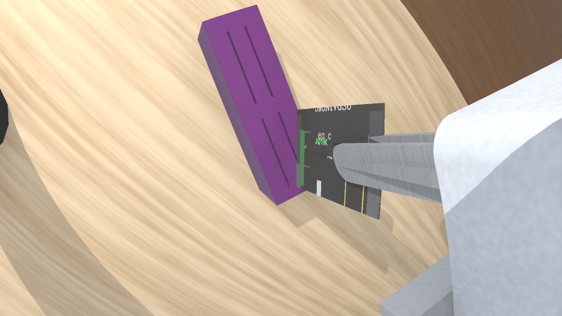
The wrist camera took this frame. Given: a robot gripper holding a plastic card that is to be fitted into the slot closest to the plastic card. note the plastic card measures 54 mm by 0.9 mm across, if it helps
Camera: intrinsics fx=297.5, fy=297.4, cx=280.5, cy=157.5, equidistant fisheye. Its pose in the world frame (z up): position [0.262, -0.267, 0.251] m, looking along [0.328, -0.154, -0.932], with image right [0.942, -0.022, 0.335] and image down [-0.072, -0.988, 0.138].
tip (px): (297, 148)
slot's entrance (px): (292, 146)
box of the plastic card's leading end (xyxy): [295, 111, 298, 184]
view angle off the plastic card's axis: 27°
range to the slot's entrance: 21.7 cm
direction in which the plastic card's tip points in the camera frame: [-0.41, -0.10, 0.91]
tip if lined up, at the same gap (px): (297, 148)
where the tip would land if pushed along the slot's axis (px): (292, 146)
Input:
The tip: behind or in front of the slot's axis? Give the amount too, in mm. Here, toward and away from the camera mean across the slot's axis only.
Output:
in front, 0.1 mm
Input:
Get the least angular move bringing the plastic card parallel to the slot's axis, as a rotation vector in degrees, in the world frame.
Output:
[2, -4, 0]
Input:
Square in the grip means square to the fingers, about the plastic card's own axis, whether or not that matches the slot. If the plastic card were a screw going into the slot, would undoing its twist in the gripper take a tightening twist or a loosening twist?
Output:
It would take a loosening twist of 19 degrees.
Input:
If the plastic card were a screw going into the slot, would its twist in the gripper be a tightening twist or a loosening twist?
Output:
It would be a tightening twist of 19 degrees.
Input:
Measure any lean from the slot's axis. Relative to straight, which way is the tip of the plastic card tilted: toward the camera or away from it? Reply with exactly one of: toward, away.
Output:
toward
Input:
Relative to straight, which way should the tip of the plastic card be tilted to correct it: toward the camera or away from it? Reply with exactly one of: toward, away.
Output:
away
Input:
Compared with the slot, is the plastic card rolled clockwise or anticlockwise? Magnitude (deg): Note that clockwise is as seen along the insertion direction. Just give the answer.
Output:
clockwise, 23°
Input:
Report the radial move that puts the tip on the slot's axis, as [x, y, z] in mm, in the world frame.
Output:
[0.1, 0.0, 0.0]
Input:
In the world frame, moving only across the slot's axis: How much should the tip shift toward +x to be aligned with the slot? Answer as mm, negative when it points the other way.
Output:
0.1
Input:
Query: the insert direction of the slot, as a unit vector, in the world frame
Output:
[0.00, 0.00, -1.00]
